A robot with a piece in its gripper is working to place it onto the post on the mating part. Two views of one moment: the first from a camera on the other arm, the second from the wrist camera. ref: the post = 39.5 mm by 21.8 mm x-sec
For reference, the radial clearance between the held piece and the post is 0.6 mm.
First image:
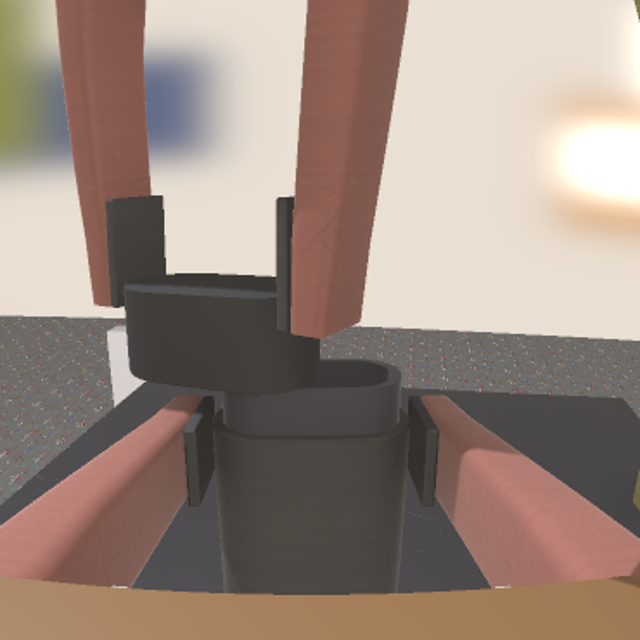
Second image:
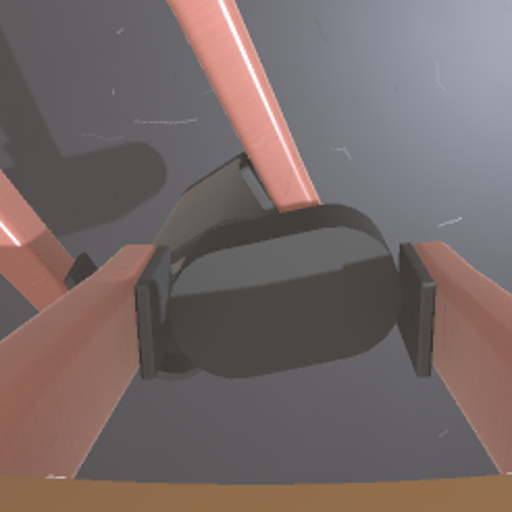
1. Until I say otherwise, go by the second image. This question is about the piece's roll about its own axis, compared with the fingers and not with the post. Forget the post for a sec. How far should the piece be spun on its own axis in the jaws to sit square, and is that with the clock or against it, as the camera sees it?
12 degrees with the clock
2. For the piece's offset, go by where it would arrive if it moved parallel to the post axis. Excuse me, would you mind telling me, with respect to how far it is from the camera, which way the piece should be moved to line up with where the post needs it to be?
Farther from the camera
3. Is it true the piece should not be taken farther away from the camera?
No
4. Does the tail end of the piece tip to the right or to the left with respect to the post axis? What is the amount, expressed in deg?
0°
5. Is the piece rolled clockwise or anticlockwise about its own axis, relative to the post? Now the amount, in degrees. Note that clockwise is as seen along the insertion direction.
clockwise, 20°
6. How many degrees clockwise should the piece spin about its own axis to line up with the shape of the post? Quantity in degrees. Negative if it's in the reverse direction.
-20
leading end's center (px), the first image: [222, 370]
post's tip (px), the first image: [311, 373]
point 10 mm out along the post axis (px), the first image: [311, 328]
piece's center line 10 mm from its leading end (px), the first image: [220, 326]
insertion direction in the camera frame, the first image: [0.00, 0.96, 0.29]
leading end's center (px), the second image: [285, 273]
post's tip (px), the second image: [203, 314]
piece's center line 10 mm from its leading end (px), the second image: [285, 289]
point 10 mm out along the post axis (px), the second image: [198, 331]
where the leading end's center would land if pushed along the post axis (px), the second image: [285, 273]
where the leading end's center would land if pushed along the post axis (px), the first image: [222, 371]
